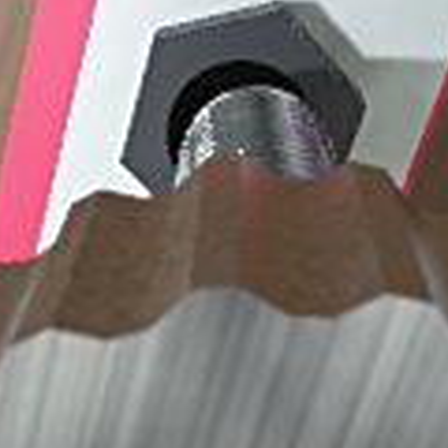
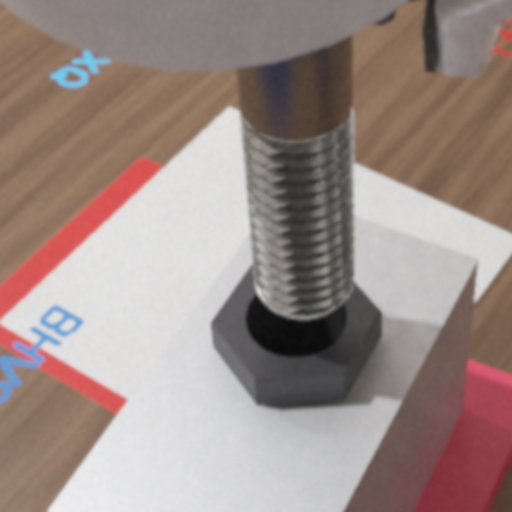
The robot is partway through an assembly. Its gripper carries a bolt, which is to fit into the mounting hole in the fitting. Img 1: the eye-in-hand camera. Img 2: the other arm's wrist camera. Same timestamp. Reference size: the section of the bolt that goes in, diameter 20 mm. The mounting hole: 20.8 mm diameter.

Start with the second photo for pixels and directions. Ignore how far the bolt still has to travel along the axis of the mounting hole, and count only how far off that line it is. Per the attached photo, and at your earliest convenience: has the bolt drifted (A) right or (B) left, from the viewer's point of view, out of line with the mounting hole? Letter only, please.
A

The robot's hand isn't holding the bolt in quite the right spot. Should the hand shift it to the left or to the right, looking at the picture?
It should shift it to the left.

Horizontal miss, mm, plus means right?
2.0 mm
